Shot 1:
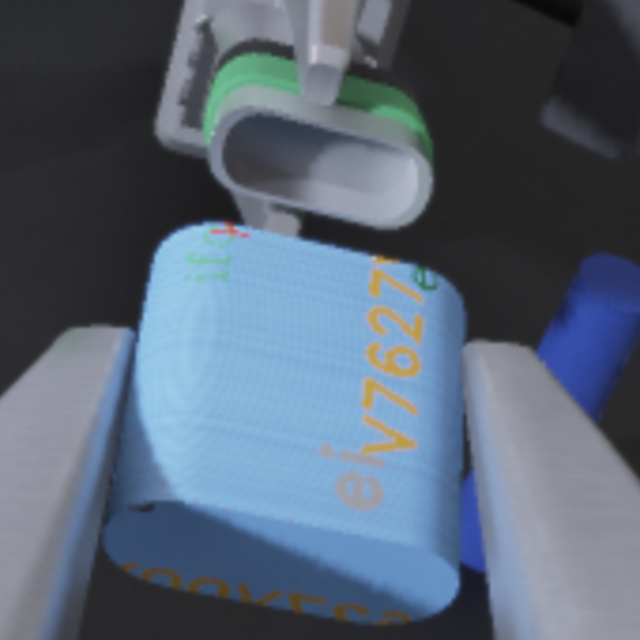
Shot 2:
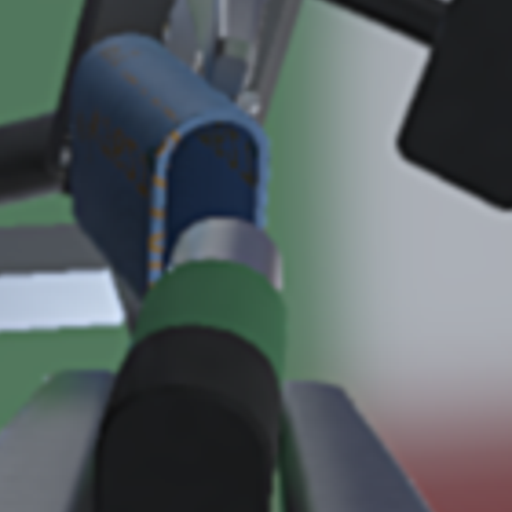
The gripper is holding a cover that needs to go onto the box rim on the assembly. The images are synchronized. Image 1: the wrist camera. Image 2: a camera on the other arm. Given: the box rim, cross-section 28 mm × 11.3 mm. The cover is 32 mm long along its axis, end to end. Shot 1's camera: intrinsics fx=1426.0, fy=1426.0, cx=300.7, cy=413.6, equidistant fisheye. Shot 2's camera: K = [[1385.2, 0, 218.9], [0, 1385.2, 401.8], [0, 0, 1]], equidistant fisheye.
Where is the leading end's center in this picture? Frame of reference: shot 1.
[308, 292]

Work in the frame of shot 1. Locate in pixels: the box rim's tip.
[320, 167]

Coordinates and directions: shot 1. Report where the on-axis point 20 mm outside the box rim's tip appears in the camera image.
[325, 216]

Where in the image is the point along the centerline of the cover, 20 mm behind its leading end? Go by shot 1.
[292, 453]

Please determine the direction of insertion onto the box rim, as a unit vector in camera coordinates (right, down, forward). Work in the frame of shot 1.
[-0.01, -0.43, 0.90]

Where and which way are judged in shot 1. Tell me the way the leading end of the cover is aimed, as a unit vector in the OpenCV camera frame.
[0.08, -0.81, 0.58]

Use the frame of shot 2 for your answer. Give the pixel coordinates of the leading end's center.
[209, 229]

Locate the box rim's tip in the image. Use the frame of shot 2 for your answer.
[222, 342]

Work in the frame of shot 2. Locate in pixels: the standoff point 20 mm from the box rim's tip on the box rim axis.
[238, 266]

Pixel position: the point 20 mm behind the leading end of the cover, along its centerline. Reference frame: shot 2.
[152, 171]

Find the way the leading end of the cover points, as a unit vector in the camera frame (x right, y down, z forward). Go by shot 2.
[0.40, 0.50, -0.76]

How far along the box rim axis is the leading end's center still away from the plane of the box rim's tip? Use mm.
32.5 mm

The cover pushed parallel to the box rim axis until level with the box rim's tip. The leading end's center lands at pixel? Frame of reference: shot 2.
[178, 344]

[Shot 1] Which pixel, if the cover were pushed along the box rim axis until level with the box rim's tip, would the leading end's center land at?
[304, 201]

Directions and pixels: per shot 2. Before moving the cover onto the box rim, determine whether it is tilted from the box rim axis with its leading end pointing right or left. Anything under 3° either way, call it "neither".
right

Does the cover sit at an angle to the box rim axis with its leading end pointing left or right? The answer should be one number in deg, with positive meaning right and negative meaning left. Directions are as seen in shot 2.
+29

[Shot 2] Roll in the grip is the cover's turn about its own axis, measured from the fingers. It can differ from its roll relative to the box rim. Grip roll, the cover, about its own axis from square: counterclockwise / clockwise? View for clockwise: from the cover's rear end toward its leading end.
clockwise

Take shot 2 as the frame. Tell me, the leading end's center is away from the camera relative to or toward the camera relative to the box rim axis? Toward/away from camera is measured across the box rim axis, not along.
away

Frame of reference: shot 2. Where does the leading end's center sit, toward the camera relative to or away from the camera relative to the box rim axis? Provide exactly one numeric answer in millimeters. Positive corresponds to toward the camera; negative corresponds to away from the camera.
-1.5

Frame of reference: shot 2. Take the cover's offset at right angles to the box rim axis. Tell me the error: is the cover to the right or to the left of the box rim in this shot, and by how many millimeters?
To the left, 4.5 millimeters

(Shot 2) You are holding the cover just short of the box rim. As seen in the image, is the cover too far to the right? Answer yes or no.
No

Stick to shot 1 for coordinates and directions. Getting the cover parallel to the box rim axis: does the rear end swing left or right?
right

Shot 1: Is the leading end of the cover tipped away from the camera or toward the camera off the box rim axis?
toward

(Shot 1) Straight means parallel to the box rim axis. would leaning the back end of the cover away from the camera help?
no
